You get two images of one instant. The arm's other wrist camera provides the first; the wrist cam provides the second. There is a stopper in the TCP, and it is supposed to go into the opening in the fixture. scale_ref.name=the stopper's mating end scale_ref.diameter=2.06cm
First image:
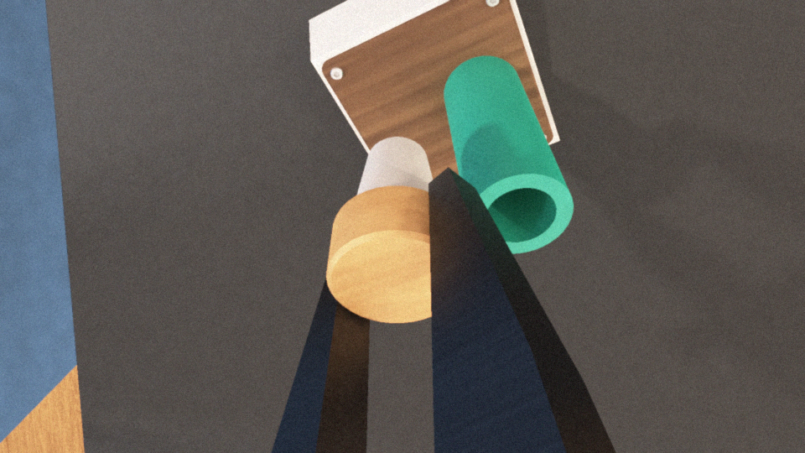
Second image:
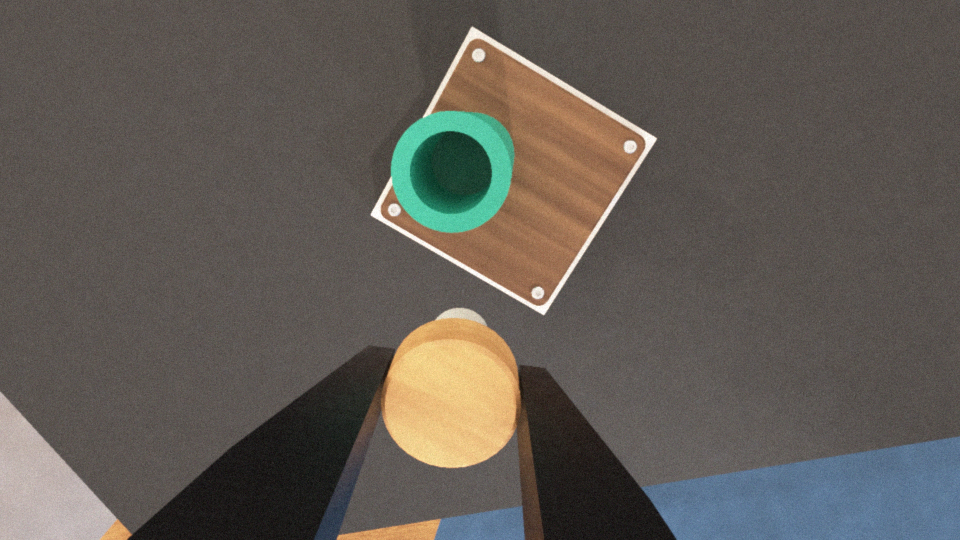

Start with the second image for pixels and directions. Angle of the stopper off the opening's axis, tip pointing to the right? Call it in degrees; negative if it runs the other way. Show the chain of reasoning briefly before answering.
Tip at (459, 336)
30 mm back along its center line: (453, 382)
If it were straight, that would be at (447, 381)
The difference has a component of 6.5 px to the right
At about 4.47 px/mm, that's 6.5 / 4.47 = 1.5 mm
Its back end leans asin(1.5 / 30) = 3° that way, so its tip points to the left
Final answer: -3
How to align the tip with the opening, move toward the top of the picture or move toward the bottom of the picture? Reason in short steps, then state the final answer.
Tip at (459, 336), opening at (450, 173)
Gap along the axis ≈ 3.2 mm
Pushed straight in, it lands at (461, 332)
Its miss has a component of 158.6 px toward the bottom of the picture
Scale that way ≈ 3.68 px/mm
Offset = 158.6 / 3.68 = 43.1 mm
Final answer: up
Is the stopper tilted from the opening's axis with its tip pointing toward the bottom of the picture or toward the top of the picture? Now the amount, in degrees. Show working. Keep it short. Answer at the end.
Tip at (459, 336)
30 mm back along its center line: (453, 382)
If it were straight, that would be at (447, 381)
The difference has a component of 1.3 px toward the bottom of the picture
At about 4.17 px/mm, that's 1.3 / 4.17 = 0.3 mm
Its back end leans asin(0.3 / 30) = 1° that way, so its tip points toward the top of the picture
Final answer: 1° up
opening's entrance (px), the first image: (520, 216)
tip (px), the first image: (397, 162)
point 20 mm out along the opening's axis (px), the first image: (535, 264)
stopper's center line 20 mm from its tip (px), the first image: (396, 212)
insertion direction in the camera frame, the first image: [-0.04, -0.66, 0.75]
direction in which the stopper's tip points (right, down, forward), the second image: [0.01, -0.25, 0.97]
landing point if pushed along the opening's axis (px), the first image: (397, 155)
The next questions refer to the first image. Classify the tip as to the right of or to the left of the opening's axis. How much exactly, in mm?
30.7 mm left
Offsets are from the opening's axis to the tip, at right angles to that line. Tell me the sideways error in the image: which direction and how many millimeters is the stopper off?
Left, 30.7 mm
